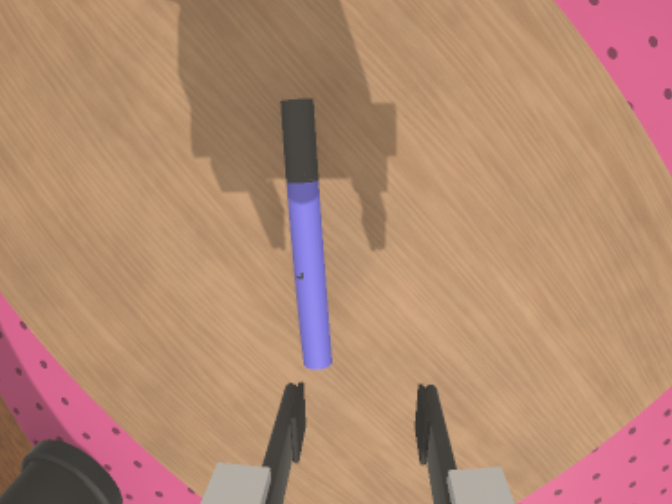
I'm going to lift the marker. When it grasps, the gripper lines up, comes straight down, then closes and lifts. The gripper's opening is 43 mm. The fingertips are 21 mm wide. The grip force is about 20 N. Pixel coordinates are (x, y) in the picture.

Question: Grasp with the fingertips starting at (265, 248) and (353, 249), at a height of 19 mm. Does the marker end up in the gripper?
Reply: No.
